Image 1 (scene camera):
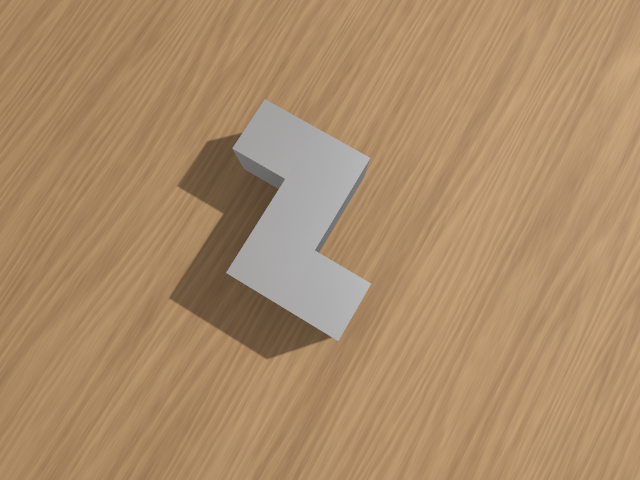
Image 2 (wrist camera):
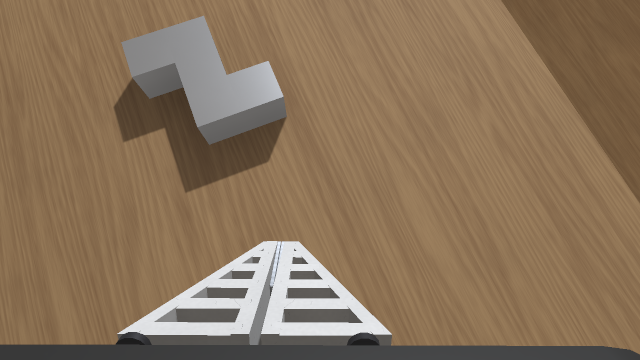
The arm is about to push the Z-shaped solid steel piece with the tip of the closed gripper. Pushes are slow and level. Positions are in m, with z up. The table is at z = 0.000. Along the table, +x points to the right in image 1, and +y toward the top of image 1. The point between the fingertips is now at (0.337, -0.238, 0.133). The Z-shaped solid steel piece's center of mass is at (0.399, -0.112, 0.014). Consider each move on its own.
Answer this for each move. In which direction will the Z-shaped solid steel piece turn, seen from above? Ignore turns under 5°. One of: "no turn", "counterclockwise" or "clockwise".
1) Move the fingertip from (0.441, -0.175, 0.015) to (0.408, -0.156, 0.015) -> clockwise
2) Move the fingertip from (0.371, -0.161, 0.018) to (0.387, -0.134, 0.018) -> no turn
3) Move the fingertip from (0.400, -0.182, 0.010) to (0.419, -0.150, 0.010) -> counterclockwise
